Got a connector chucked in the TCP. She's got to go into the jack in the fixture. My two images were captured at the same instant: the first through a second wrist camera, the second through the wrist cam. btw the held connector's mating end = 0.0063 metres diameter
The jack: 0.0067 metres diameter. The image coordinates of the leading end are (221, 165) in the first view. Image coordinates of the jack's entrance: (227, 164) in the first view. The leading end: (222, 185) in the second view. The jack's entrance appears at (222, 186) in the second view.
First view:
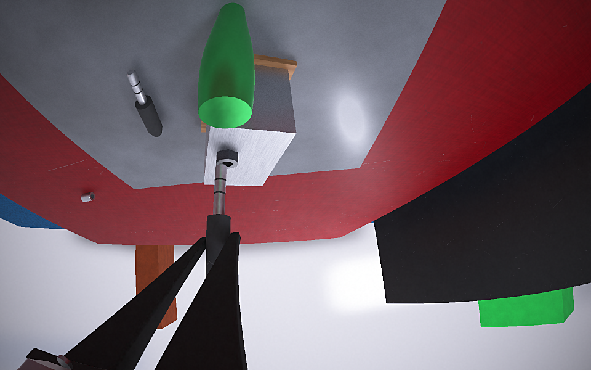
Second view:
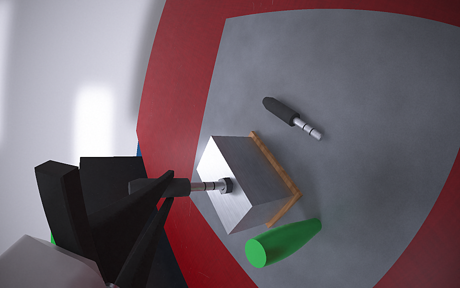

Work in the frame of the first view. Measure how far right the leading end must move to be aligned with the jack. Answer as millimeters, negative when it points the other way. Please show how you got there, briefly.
Leading end at (221, 165), jack at (227, 164)
Gap along the axis ≈ 1.7 mm
Pushed straight in, it lands at (221, 162)
Its miss has a component of 5.7 px left
Scale that way ≈ 1.74 px/mm
Offset = 5.7 / 1.74 = 3.3 mm
Final answer: +3.3
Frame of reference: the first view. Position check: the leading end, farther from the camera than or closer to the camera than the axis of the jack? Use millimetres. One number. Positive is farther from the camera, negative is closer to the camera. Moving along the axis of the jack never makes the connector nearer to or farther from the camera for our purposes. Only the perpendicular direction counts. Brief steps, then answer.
The first view: leading end at (221, 165), jack at (227, 164)
The second view: leading end at (222, 185), jack at (222, 186)
Let g be the gap along the axis, d the offset away from the first view's camera, and s the offset to the right in the first view
s ≈ -3.3 mm
In the first view it looks 0.6 mm out along the axis: 0.9 g + 0.44 d + 0.01 s = 0.6
In the second view it looks -0.6 mm across the axis (down is positive): -0.76 d + 0.65 s = -0.6
Solving: g = 1.7 mm, d = -2.0 mm
Final answer: -2.0
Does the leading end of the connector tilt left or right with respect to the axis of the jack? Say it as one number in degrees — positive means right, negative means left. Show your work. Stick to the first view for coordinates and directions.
Leading end at (221, 165)
30 mm back along its center line: (218, 217)
If it were straight, that would be at (221, 217)
The difference has a component of 3.1 px left
At about 1.88 px/mm, that's 3.1 / 1.88 = 1.6 mm
Its back end leans asin(1.6 / 30) = 3° that way, so its leading end points right
Final answer: +3
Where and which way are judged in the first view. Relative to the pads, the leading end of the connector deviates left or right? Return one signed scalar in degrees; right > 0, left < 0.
+6
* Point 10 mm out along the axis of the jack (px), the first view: (227, 180)
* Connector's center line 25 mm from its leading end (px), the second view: (193, 186)
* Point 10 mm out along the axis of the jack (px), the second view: (211, 187)
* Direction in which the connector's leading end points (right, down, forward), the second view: [0.81, 0.06, 0.59]
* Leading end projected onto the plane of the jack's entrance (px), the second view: (224, 185)
